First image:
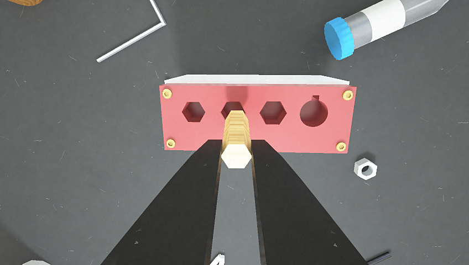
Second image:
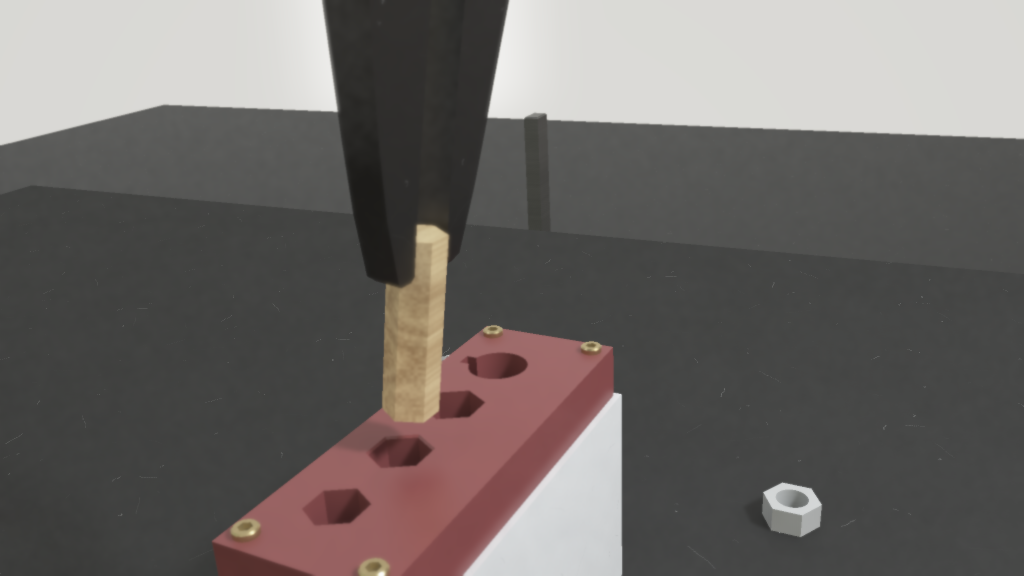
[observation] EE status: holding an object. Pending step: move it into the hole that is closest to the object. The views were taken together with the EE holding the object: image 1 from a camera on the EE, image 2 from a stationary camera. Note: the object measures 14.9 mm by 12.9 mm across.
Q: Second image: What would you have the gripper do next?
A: Tilt the object's rear end 7 deg left and 2 deg farther from the camera, pivoting on its tip. Shift the object 3.8 mm left and 1.1 mm closer to the camera. Then guide it straight in.
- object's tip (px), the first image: (236, 119)
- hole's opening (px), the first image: (233, 112)
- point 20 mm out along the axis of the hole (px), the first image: (231, 119)
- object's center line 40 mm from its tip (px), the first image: (236, 147)
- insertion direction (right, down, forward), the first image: [0.05, -0.28, 0.96]
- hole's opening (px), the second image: (400, 450)
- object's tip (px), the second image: (410, 409)
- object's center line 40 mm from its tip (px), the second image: (416, 269)
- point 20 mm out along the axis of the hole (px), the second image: (393, 384)
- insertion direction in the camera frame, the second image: [0.04, 0.93, 0.36]
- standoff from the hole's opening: 11.5 mm
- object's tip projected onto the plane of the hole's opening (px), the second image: (414, 446)
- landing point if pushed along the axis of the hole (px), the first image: (237, 115)
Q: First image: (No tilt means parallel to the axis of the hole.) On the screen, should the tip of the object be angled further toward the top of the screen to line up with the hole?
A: No
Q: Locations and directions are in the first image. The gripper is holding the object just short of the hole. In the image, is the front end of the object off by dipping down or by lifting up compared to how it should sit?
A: up
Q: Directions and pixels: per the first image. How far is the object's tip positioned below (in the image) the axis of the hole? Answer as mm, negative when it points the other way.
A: 2.4
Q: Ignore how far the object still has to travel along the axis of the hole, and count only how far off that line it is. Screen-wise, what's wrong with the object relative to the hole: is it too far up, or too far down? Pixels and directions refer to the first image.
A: It's too far down on the screen.
